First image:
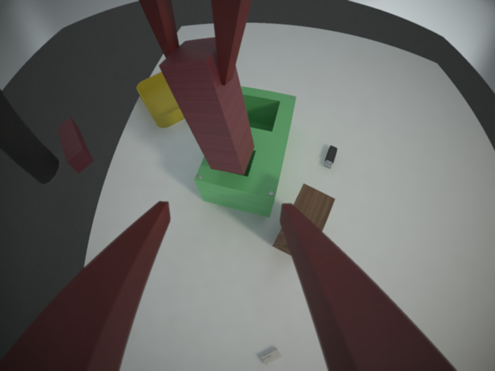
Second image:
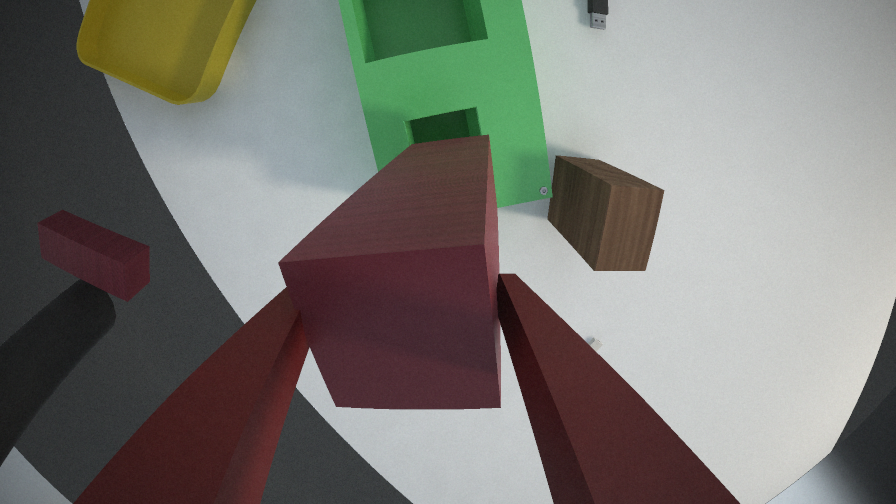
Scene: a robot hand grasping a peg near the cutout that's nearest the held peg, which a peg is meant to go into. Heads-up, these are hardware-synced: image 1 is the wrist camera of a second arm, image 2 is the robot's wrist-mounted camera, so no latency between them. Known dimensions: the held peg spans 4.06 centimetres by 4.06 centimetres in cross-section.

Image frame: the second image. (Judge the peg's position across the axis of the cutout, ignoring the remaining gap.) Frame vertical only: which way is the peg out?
Toward the bottom
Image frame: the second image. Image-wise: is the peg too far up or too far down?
Too far down
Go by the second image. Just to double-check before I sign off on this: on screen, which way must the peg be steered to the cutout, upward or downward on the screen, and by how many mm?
Upward, 12 mm
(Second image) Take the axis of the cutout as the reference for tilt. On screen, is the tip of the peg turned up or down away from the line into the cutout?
up
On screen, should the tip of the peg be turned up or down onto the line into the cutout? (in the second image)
down
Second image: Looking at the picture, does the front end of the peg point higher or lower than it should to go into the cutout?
higher
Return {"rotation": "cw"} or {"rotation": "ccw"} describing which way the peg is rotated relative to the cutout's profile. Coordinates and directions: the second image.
{"rotation": "cw"}
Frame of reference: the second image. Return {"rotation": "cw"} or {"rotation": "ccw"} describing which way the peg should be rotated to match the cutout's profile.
{"rotation": "ccw"}
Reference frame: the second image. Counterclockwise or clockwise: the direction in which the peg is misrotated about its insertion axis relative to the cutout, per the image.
clockwise
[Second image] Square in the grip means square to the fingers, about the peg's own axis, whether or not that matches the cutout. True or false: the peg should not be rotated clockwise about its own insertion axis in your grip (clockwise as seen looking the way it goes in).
False
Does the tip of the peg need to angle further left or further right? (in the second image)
Further left
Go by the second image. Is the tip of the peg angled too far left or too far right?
Too far right
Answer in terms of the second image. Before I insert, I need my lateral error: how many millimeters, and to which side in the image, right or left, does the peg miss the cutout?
3 mm, right
